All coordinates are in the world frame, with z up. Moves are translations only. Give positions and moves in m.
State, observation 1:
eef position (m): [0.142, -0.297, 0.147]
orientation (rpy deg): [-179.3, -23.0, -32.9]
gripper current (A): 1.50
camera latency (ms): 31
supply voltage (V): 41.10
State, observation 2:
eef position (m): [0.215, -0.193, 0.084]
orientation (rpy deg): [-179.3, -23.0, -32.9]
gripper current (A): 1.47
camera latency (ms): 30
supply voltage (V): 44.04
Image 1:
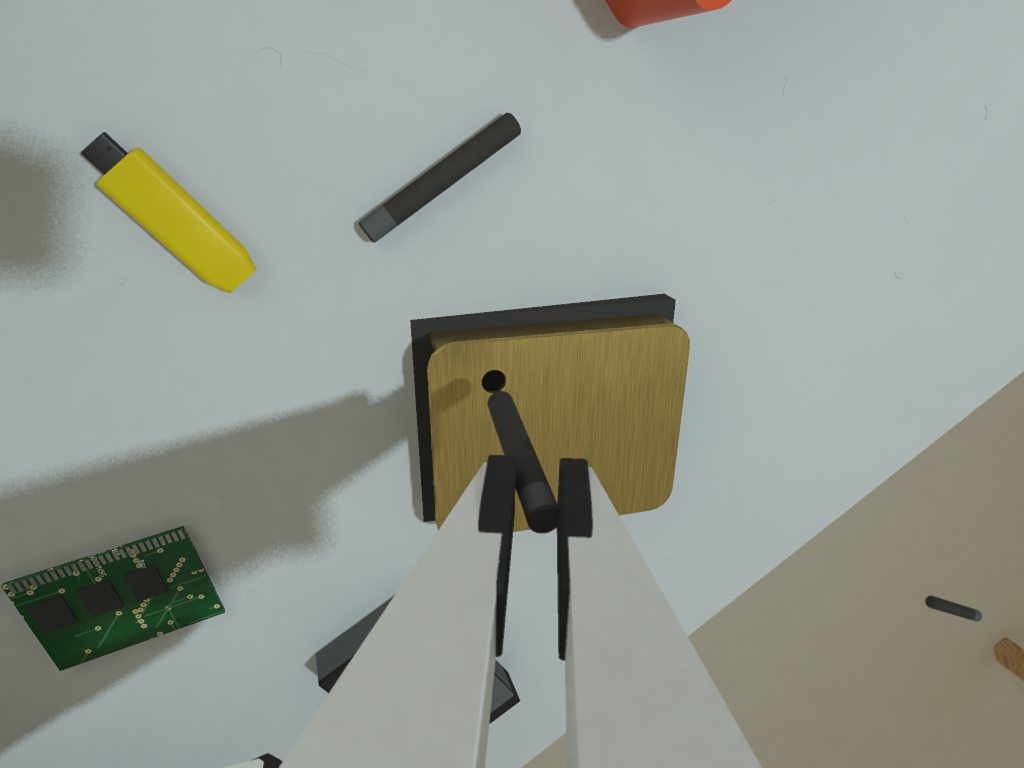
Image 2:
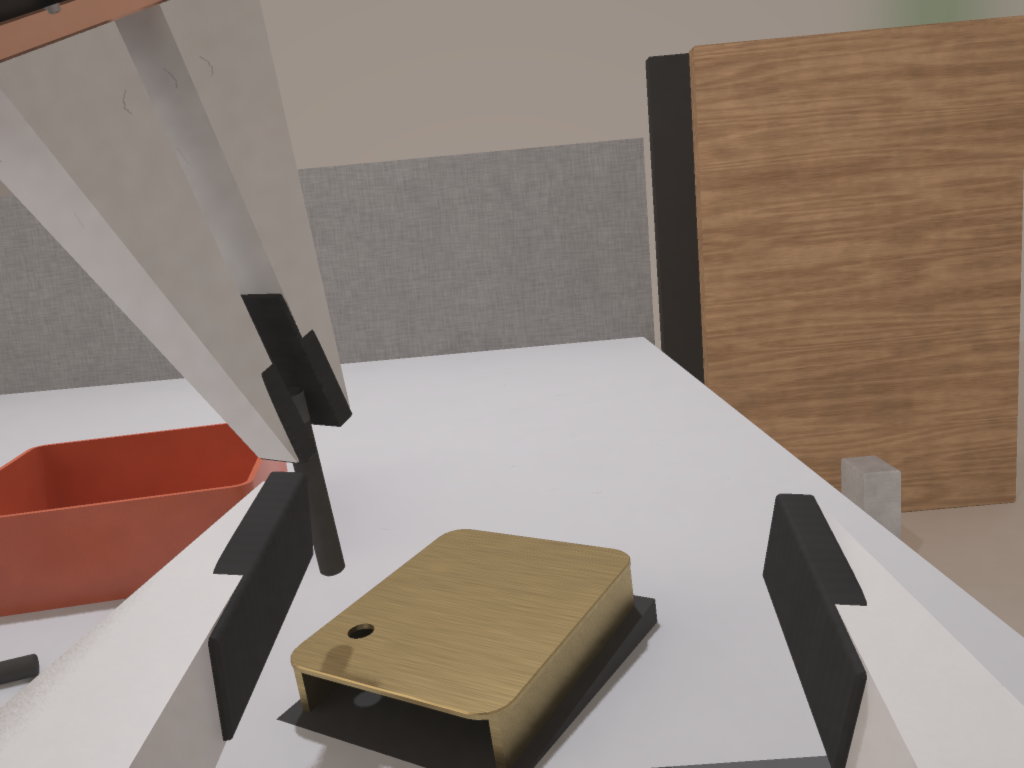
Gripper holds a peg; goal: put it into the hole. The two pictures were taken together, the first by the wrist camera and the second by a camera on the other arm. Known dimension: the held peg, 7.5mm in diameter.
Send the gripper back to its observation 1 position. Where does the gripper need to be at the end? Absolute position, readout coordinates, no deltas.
[0.142, -0.297, 0.147]
